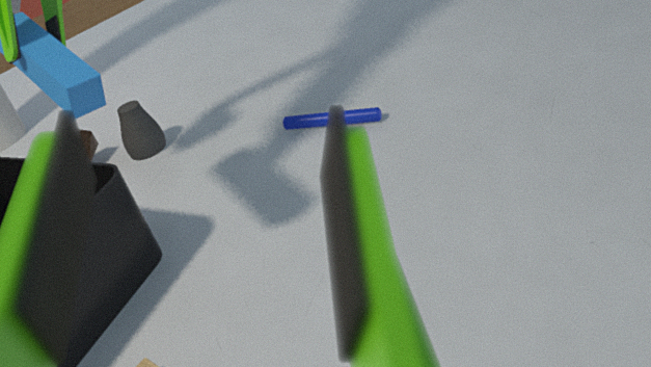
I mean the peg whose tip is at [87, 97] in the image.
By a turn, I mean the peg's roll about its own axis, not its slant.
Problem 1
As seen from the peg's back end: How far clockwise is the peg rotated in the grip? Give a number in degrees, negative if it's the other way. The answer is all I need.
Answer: 22

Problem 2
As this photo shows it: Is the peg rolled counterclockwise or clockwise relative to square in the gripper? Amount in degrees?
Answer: counterclockwise, 22°

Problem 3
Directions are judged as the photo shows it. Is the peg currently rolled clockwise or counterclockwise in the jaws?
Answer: counterclockwise

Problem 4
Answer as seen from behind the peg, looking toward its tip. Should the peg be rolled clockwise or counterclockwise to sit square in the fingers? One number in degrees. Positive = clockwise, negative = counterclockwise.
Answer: -22
